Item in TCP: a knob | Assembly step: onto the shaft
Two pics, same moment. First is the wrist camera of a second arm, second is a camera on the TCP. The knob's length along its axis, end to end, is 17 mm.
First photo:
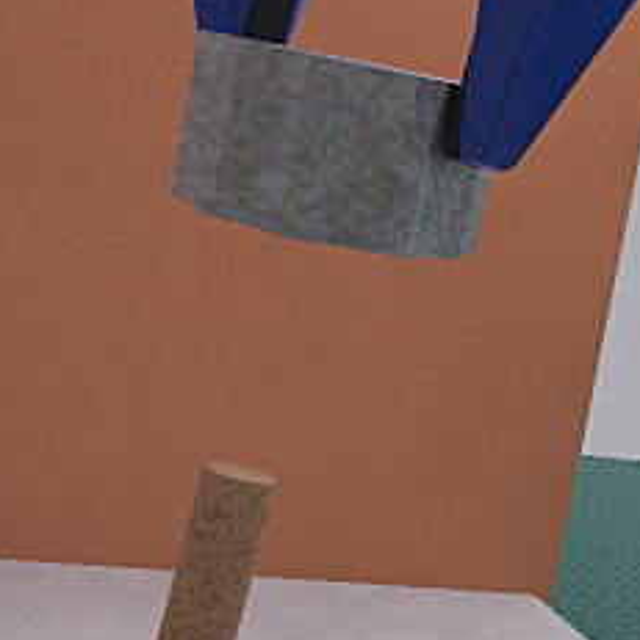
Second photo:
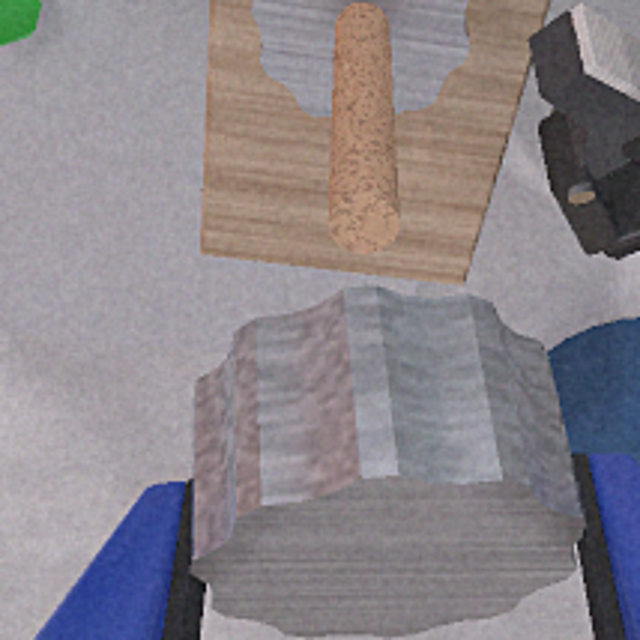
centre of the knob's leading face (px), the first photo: [325, 221]
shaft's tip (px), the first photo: [241, 473]
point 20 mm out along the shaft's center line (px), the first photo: [290, 289]
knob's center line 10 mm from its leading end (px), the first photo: [344, 126]
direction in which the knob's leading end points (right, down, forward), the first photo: [-0.20, 0.96, 0.22]
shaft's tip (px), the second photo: [363, 225]
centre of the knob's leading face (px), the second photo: [373, 399]
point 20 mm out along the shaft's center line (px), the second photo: [364, 351]
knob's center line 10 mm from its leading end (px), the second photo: [383, 497]
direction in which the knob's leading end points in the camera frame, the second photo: [-0.09, -0.83, 0.55]
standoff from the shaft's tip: 27.8 mm
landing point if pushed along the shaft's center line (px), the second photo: [370, 214]
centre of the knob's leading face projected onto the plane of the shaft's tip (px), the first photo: [257, 476]
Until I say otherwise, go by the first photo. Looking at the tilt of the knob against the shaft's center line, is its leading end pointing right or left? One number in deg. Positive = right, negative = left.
4.2
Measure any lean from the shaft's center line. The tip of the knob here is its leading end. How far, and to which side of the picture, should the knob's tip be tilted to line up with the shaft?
4.2° to the left
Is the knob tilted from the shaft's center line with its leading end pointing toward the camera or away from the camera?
away
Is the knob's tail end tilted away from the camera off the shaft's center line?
no
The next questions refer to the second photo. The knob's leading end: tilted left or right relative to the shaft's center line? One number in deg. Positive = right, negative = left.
-4.5
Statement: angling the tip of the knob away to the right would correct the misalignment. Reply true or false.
true
